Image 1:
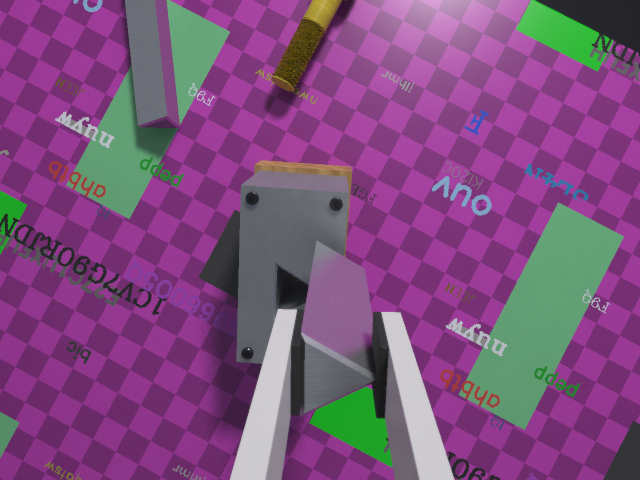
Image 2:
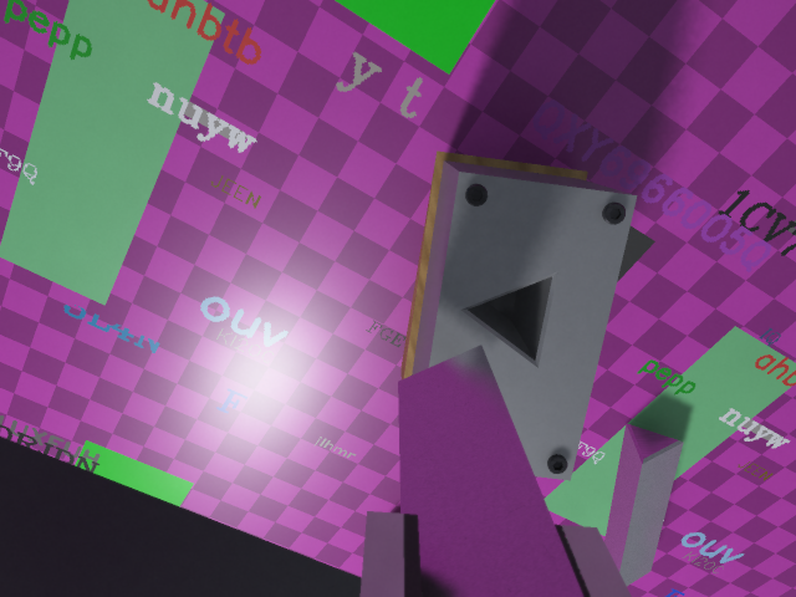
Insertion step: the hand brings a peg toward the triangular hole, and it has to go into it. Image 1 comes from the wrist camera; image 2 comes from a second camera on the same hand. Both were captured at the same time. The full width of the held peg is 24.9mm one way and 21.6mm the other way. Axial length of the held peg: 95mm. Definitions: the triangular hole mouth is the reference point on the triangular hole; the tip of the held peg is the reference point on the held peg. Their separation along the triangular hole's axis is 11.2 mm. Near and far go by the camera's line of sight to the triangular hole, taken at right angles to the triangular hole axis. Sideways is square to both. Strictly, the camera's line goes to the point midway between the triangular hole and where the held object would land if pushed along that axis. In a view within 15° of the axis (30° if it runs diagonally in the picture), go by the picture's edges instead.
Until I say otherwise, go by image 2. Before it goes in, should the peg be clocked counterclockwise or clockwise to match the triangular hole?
clockwise
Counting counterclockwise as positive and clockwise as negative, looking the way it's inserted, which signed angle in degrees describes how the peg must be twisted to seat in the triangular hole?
-3°
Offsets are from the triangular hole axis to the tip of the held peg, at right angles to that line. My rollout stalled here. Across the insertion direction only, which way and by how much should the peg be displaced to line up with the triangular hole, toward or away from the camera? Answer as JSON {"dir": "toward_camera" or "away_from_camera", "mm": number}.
{"dir": "toward_camera", "mm": 6.7}
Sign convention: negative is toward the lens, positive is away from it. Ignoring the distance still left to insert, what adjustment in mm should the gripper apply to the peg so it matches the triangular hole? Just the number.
-6.7
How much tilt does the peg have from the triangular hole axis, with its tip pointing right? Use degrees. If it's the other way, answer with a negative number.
0
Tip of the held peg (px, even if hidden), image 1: (332, 267)
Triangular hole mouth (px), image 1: (291, 293)
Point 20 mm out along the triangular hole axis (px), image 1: (287, 309)
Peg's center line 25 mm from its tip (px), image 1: (331, 286)
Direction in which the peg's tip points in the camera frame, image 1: [0.04, -0.25, 0.97]
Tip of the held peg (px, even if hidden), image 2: (449, 383)
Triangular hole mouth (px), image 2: (519, 317)
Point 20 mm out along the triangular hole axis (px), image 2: (533, 340)
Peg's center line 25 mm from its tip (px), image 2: (459, 425)
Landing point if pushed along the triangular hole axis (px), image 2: (446, 368)
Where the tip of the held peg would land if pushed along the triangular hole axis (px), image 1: (332, 259)
